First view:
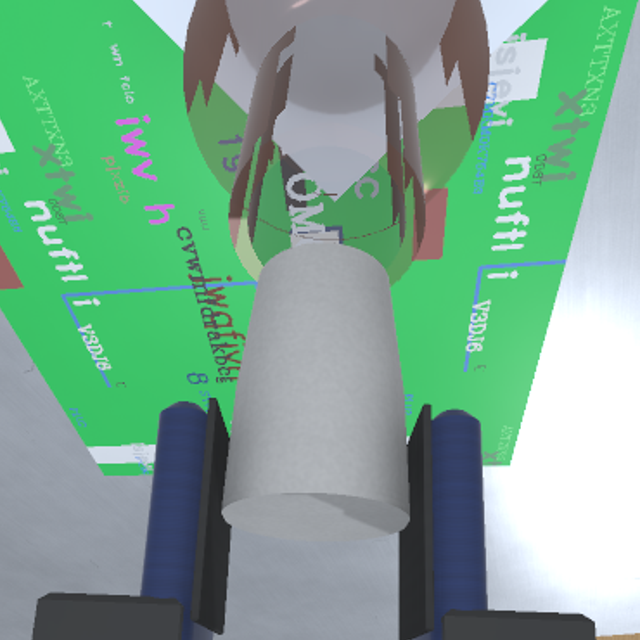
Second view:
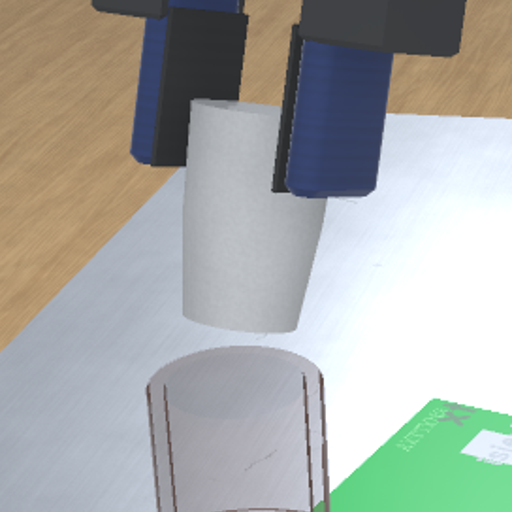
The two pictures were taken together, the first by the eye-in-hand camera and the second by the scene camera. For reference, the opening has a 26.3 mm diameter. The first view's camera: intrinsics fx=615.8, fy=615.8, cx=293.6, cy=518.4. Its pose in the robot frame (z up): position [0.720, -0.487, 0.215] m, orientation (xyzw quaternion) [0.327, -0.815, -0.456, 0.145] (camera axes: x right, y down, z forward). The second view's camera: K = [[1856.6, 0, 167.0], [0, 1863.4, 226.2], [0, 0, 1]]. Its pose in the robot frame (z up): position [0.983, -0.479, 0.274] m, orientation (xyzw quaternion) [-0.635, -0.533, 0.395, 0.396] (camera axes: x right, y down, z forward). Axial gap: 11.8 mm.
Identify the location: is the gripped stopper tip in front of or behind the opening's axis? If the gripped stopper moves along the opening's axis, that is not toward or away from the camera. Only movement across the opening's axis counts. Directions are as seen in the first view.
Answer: behind
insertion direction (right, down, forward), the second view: [0.08, 0.92, 0.37]
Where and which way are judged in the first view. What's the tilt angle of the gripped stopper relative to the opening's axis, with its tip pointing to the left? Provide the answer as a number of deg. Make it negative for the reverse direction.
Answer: 1
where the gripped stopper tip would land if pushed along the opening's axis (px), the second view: [243, 378]
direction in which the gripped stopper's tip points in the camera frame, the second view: [-0.12, 0.98, 0.14]
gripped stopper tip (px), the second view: [239, 320]
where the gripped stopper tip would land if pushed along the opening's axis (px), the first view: [325, 243]
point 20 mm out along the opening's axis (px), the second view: [227, 284]
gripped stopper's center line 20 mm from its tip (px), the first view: [319, 402]
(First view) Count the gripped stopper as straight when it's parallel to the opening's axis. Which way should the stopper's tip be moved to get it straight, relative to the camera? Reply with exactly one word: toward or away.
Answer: away
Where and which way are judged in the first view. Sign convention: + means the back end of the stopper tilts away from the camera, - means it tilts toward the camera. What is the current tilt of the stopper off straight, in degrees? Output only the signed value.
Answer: +18
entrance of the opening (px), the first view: [326, 228]
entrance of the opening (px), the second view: [234, 384]
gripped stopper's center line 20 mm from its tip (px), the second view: [253, 211]
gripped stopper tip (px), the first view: [323, 287]
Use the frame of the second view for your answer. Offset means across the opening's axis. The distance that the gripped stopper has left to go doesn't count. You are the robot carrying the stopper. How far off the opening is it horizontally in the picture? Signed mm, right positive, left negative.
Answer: +1.7 mm
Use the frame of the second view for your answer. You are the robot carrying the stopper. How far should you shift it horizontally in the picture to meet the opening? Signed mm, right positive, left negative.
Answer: -1.7 mm
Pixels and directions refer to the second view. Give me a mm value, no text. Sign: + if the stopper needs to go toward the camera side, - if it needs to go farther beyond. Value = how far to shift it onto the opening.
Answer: 2.1
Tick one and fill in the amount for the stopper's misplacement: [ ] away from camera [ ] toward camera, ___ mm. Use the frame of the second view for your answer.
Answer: Away from camera, 2.1 mm
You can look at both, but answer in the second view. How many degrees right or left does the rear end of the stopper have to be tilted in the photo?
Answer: 11° left.
